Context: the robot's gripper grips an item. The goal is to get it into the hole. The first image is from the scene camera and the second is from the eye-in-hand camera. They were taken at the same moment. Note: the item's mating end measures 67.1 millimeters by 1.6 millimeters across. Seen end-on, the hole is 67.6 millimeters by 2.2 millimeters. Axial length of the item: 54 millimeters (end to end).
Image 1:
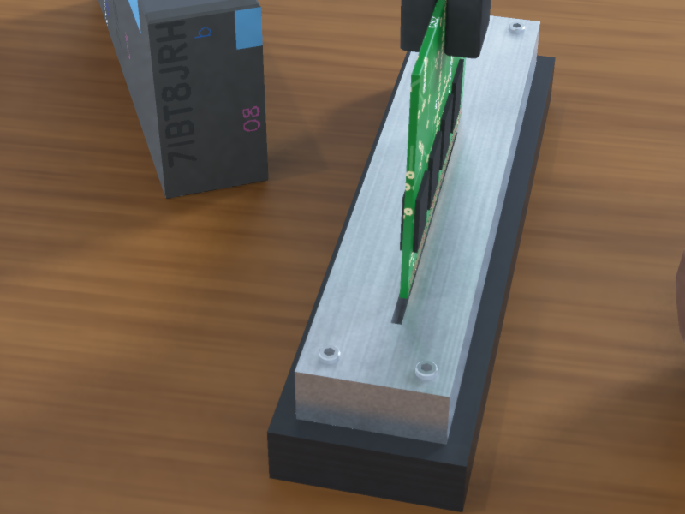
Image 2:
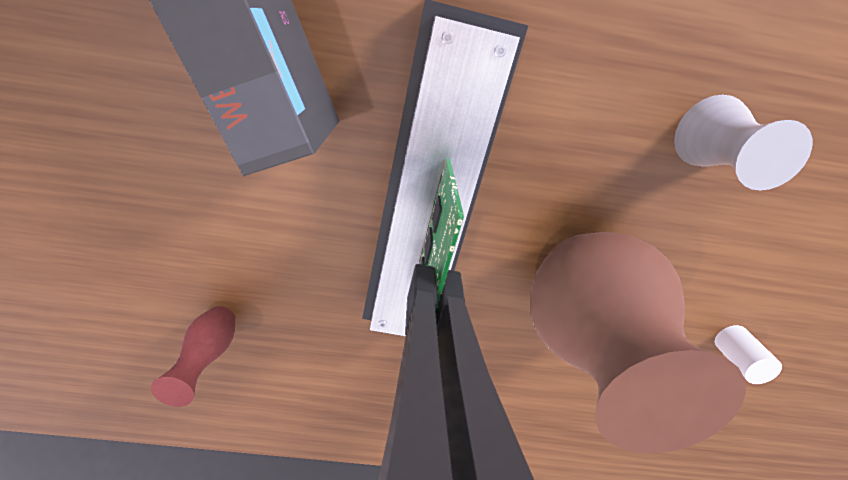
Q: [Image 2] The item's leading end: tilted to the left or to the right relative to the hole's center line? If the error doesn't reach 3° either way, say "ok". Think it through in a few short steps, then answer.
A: Leading end at (429, 232)
20 mm back along its center line: (430, 255)
If it were straight, that would be at (430, 255)
The difference has a component of 0.7 px to the right
At about 2.57 px/mm, that's 0.7 / 2.57 = 0.3 mm
Its tail end leans asin(0.3 / 20) = 1° that way, so its leading end points to the left
So: ok
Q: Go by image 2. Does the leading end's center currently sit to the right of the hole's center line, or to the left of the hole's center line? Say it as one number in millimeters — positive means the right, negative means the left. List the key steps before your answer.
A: Leading end at (429, 232), hole at (425, 246)
Gap along the axis ≈ 0.2 mm
Pushed straight in, it lands at (429, 232)
Its miss has a component of 4.2 px to the right
Scale that way ≈ 2.3 px/mm
Offset = 4.2 / 2.3 = 1.8 mm
So: 1.8
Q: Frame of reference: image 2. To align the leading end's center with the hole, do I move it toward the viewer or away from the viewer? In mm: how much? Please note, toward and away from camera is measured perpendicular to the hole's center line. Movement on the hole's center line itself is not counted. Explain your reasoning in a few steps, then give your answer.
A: Image 2: leading end at (429, 232), hole at (425, 246)
Image 1: leading end at (433, 199), hole at (426, 219)
Let g be the gap along the axis, d the offset away from image 2's camera, and s the offset to the right in image 2
s ≈ 1.8 mm
In image 2 it looks -6.0 mm out along the axis: 0.48 g + 0.88 d - 0.01 s = -6.0
In image 1 it looks 4.6 mm out along the axis: 0.78 g - 0.62 d + 0.06 s = 4.6
Solving: g = 0.2 mm, d = -6.9 mm
So: Away, 6.9 mm
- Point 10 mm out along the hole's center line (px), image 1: (428, 183)
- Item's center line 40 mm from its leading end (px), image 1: (443, 43)
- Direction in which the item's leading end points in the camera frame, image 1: [-0.01, 0.76, 0.65]
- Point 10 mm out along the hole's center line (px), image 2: (425, 257)
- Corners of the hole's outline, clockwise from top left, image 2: (440, 175), (446, 176), (412, 306), (407, 305)
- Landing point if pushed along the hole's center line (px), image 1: (432, 200)
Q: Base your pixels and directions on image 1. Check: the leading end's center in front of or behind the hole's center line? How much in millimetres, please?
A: Behind, 7.1 mm
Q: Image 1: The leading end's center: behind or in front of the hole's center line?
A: Behind
